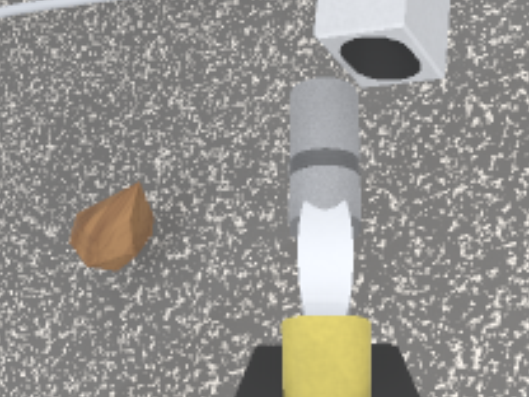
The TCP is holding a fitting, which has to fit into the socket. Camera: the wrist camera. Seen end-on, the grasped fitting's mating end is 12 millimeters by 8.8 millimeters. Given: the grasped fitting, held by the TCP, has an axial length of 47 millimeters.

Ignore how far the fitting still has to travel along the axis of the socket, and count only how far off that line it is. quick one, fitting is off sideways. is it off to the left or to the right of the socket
to the left

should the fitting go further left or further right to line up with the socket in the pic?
further right

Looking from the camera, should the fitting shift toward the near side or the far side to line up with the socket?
Near side

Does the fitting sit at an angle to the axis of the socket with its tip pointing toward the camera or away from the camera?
Away

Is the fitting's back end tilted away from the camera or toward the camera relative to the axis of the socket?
Toward

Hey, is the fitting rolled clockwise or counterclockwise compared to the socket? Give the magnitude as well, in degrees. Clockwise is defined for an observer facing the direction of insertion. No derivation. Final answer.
Clockwise, 24°

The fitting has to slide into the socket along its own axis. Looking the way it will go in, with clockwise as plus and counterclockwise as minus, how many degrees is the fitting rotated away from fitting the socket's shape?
+24°

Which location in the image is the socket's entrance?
(380, 59)

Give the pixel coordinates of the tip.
(324, 98)

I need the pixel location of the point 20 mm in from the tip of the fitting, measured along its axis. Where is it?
(325, 243)

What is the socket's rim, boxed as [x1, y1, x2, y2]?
[339, 36, 421, 80]

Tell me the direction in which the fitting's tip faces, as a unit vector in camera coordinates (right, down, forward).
[0.00, -0.94, 0.34]

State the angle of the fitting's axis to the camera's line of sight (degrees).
63°

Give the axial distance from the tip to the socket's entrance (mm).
5 mm

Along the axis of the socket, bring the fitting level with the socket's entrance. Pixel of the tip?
(327, 65)

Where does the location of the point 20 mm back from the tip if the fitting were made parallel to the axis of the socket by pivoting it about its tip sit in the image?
(309, 245)
